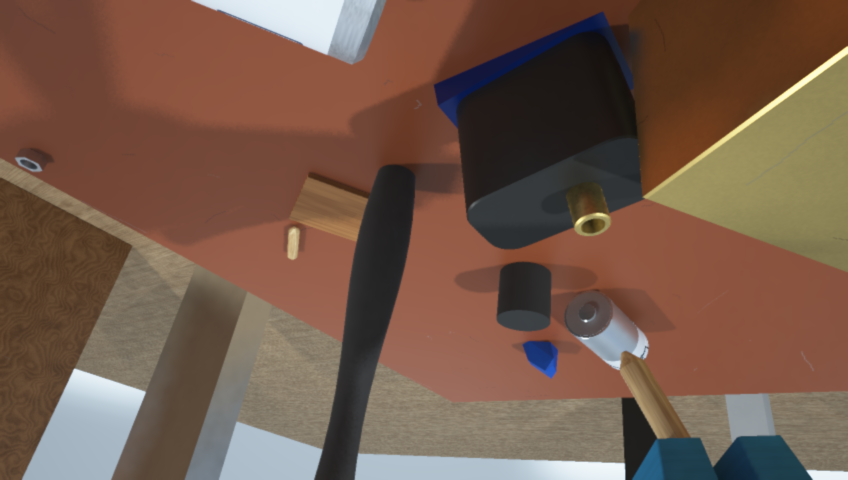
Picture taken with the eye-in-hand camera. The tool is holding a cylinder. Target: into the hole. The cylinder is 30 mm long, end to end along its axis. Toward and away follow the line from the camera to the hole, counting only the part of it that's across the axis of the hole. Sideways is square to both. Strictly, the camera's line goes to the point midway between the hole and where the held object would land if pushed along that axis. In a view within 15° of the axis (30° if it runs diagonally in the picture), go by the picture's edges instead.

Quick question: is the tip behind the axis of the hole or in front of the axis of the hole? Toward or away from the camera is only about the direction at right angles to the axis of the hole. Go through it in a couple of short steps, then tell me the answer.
Tip at [623, 352], hole at [593, 226]
Gap along the axis ≈ 31.8 mm
Pushed straight in, it lands at [590, 231]
Its miss has a component of 5.1 px away from the viewer
Scale that way ≈ 2.41 px/mm
Offset = 5.1 / 2.41 = 2.1 mm
Answer: behind
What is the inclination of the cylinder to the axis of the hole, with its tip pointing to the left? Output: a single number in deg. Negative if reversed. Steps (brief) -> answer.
Tip at [623, 352]
10 mm back along its center line: [650, 396]
If it were straight, that would be at [636, 399]
The difference has a component of 13.6 px to the right
At about 5.35 px/mm, that's 13.6 / 5.35 = 2.5 mm
Its tail end leans asin(2.5 / 10) = 14° that way, so its tip points to the left
Answer: 14
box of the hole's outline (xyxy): [580, 218, 605, 233]
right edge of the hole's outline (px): [605, 222]
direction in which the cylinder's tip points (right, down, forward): [-0.30, -0.76, 0.58]
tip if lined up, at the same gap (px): [627, 347]
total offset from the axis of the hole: 2.3 mm
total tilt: 16 degrees
